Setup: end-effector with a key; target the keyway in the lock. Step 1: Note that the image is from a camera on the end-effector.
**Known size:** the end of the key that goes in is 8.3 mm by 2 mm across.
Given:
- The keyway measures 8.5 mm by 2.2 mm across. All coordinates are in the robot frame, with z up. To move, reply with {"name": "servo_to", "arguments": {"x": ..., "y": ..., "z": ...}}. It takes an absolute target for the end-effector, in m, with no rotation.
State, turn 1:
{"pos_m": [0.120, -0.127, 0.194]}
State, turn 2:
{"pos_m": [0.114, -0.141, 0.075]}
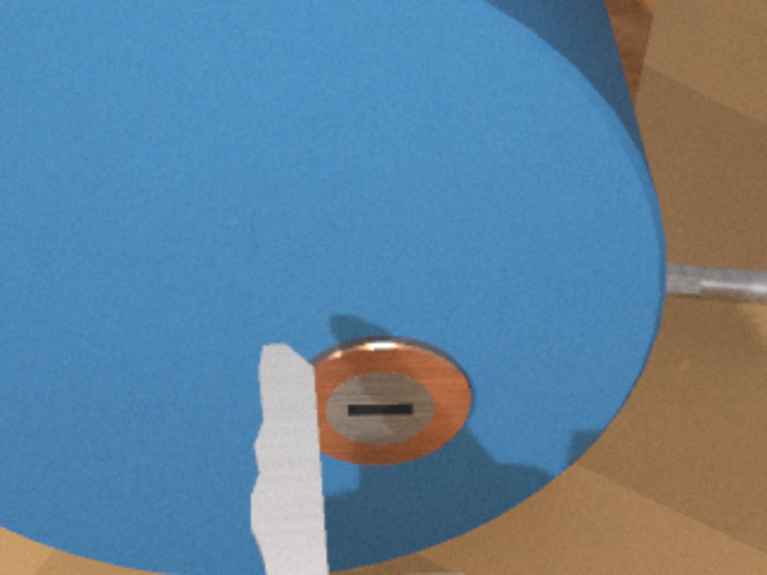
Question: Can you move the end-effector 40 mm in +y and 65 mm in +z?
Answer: {"name": "servo_to", "arguments": {"x": 0.114, "y": -0.101, "z": 0.140}}
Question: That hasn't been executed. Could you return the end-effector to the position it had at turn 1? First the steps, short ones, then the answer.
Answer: Now at [0.114, -0.141, 0.075]
Move by [0.006, 0.014, 0.119]
x: 0.114 + 0.006 = 0.120
y: -0.141 + 0.014 = -0.127
z: 0.075 + 0.119 = 0.194
Answer: {"name": "servo_to", "arguments": {"x": 0.120, "y": -0.127, "z": 0.194}}
